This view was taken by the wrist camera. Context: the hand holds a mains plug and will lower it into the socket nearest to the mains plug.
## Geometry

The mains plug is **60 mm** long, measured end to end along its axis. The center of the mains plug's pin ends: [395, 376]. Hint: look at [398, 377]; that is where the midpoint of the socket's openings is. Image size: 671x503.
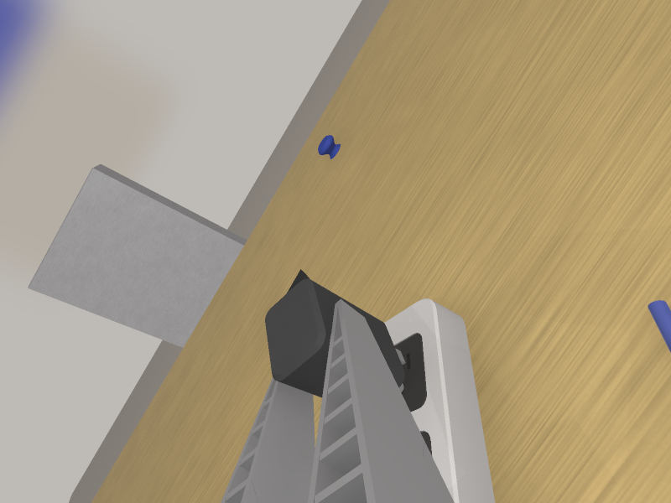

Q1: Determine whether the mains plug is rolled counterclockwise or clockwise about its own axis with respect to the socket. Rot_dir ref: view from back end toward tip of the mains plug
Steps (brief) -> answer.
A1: Across its tip, its midline runs from [382, 385] to [407, 367]
Matched to the socket, that would run from [381, 381] to [408, 371]
So it's rolled about 16° counterclockwise
Final answer: Counterclockwise
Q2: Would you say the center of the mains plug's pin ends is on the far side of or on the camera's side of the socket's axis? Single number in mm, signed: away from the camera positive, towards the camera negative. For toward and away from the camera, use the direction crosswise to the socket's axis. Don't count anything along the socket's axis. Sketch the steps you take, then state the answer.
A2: Tip at [395, 376], socket at [398, 377]
Gap along the axis ≈ 2.4 mm
Pushed straight in, it lands at [399, 378]
Its miss has a component of 1.4 px towards the camera
Scale that way ≈ 1.48 px/mm
Offset = 1.4 / 1.48 = 0.9 mm
Final answer: -0.9
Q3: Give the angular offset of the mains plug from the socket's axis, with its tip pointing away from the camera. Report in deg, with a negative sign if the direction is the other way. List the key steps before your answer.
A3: If it were straight, the mains plug would be seen about 53° from end-on
It's seen about 40° from end-on
Its back end leans 53 - 40 = 13° towards the camera, so its tip points away from the camera
Final answer: 13
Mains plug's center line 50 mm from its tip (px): [310, 335]
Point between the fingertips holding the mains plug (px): [323, 334]
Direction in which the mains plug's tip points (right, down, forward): [0.68, 0.46, 0.57]
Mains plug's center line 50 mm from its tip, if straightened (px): [296, 332]
